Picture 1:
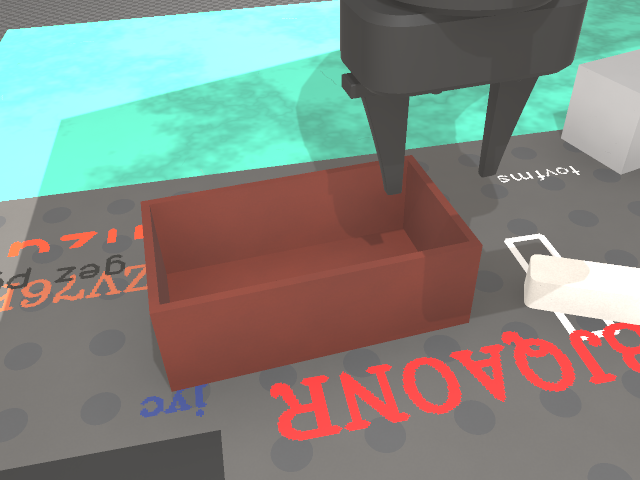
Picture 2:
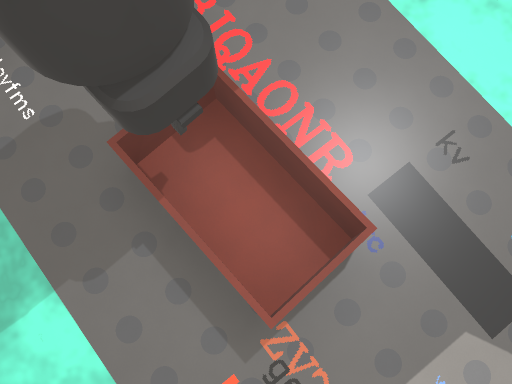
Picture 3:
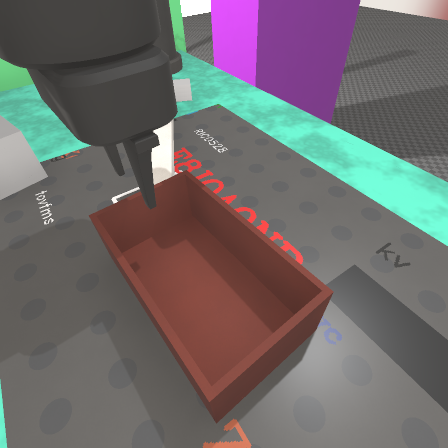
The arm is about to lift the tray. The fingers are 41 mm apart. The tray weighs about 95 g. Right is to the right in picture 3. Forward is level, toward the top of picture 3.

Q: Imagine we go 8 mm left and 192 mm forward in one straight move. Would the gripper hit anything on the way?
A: No
